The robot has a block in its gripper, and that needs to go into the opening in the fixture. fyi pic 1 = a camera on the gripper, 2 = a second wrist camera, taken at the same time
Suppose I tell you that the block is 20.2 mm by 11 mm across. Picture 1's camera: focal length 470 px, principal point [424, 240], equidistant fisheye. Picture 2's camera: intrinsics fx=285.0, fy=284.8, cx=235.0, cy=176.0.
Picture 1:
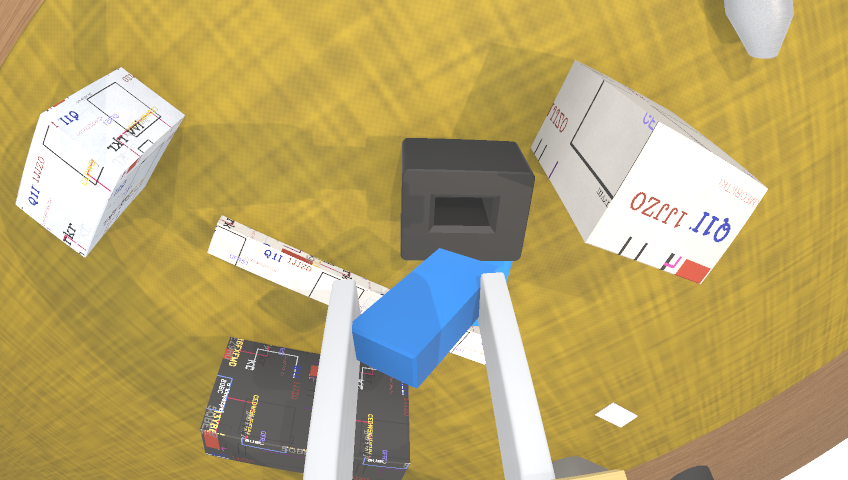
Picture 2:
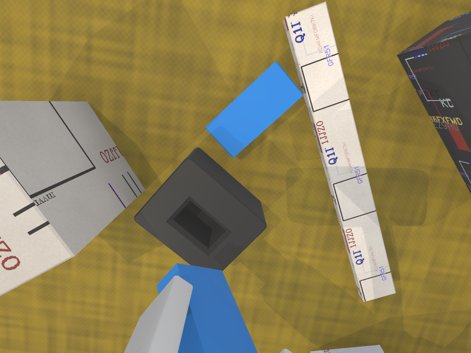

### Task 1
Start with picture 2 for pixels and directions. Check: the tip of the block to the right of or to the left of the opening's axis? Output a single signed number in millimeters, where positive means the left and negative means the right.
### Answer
-2
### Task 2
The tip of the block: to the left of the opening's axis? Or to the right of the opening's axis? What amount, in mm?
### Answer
right, 2 mm
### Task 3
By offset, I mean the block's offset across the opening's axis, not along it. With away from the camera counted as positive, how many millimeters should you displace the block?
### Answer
-2 mm
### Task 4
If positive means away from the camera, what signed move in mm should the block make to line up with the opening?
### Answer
-2 mm
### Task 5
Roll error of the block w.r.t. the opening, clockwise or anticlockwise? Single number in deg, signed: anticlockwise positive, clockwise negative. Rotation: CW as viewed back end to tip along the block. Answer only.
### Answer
4
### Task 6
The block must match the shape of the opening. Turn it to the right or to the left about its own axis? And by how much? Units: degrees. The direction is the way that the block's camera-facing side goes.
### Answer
right, 4 degrees
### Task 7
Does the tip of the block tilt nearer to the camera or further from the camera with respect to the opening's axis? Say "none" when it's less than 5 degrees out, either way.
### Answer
nearer
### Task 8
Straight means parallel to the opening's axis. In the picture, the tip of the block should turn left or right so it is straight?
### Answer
right
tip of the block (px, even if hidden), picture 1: [468, 271]
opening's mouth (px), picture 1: [464, 214]
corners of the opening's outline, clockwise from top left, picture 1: [435, 199], [494, 200], [490, 229], [433, 228]
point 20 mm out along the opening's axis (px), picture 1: [470, 245]
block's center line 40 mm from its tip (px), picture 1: [392, 346]
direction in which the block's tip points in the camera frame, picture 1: [0.54, -0.42, 0.73]
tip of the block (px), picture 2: [190, 275]
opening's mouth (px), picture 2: [199, 226]
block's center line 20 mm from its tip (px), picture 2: [210, 334]
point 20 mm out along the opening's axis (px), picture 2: [192, 248]
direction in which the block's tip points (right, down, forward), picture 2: [-0.39, -0.61, 0.69]
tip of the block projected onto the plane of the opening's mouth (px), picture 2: [202, 231]
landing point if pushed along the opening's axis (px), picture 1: [457, 213]
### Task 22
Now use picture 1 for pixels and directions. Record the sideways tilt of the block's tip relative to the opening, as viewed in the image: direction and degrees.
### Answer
Right, 33°
